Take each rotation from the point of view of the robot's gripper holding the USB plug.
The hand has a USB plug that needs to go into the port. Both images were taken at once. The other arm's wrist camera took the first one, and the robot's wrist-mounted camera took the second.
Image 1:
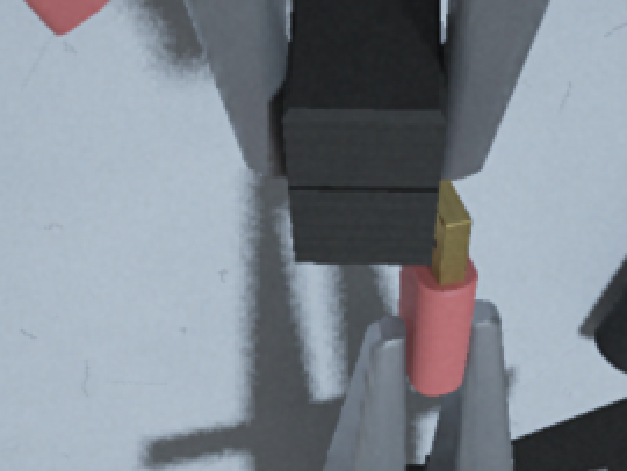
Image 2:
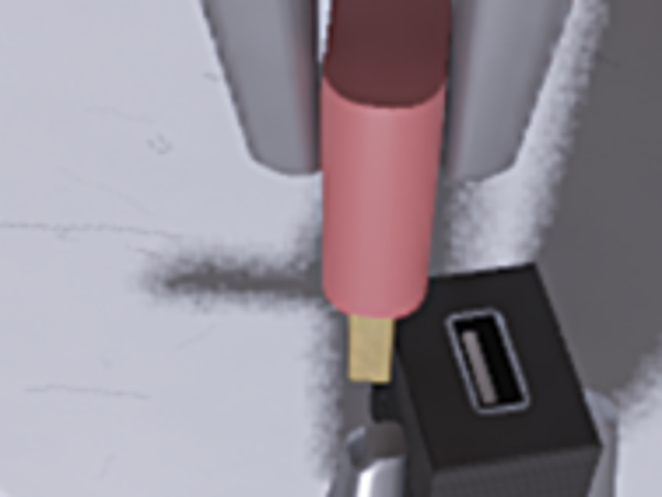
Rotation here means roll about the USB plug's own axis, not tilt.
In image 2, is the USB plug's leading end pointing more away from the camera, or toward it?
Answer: away
